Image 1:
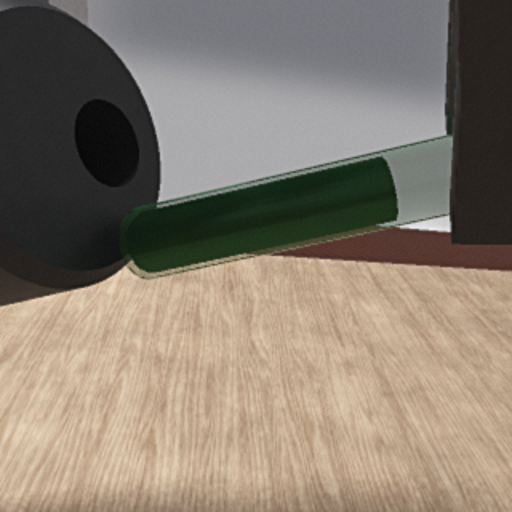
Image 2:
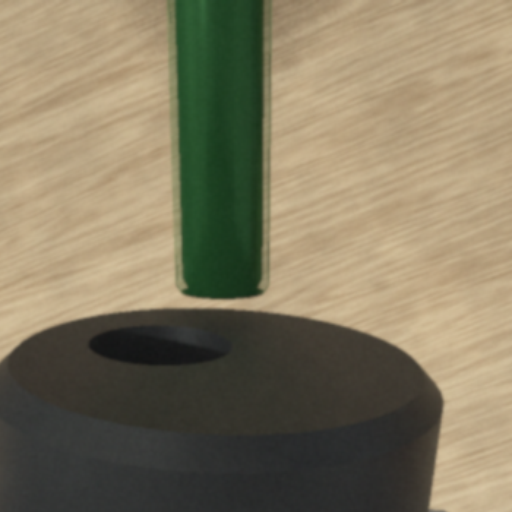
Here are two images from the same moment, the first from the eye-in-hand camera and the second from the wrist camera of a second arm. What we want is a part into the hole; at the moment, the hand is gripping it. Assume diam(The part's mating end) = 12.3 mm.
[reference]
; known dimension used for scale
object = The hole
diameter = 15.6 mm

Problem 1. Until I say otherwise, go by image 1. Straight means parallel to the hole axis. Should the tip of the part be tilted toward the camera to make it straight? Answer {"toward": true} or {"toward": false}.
{"toward": false}
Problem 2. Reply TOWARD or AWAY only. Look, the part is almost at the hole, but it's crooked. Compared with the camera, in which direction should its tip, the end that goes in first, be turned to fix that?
AWAY
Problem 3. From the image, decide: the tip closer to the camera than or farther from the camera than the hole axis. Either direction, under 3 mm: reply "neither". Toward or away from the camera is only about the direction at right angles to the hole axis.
neither
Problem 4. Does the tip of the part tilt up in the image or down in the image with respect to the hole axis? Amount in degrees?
up, 1°
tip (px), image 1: (140, 244)
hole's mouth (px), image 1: (108, 143)
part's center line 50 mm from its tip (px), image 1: (426, 179)
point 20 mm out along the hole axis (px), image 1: (211, 114)
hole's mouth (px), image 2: (161, 343)
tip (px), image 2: (222, 291)
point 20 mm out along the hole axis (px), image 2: (163, 154)
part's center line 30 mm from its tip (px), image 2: (220, 41)
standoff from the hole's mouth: 2.5 mm
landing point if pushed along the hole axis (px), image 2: (222, 310)
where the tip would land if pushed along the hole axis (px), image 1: (127, 247)
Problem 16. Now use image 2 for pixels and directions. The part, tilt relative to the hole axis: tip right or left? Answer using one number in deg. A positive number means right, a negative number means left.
3
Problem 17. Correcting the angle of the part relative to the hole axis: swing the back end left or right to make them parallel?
right
